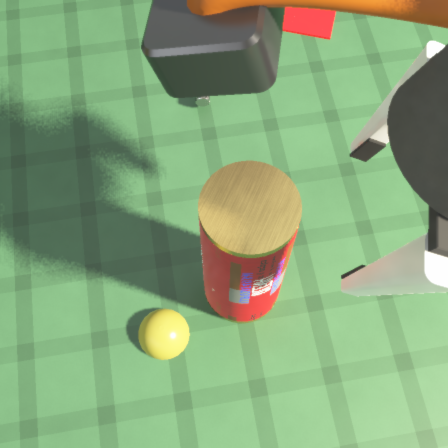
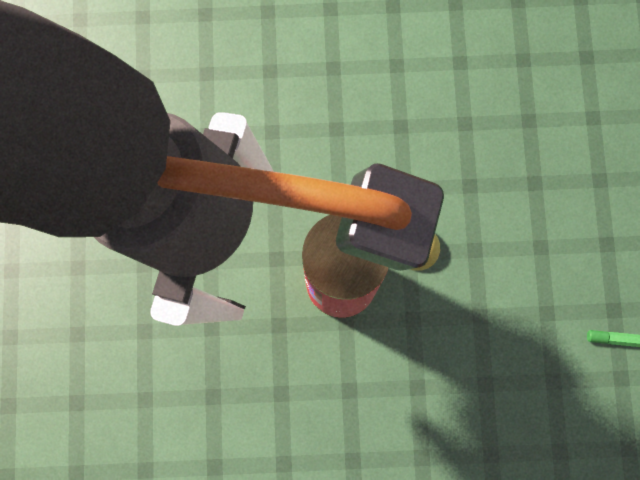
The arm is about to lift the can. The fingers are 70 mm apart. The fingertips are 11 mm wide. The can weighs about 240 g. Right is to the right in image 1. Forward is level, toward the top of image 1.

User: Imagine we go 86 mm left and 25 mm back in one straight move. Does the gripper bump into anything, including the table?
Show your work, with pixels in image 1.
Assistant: Path of the gripper's tip: (353, 216) to (192, 260)
Height above the table: 118 mm to 118 mm
After 48 mm, a finger hits the can at (268, 177).
Answer: Yes.
